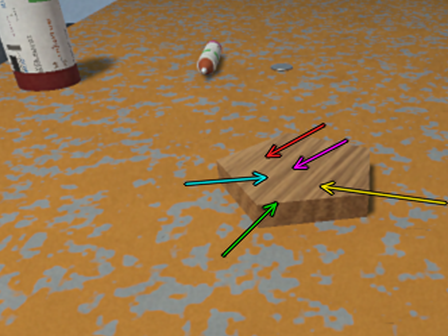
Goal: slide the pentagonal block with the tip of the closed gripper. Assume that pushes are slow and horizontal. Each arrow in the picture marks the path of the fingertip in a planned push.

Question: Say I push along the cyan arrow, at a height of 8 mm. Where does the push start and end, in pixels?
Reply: From [185, 183] to [265, 177]

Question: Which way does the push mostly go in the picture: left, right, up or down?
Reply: right

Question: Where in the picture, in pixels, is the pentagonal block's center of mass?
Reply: [299, 175]

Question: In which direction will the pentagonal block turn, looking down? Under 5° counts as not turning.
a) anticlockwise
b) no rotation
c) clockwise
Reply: b
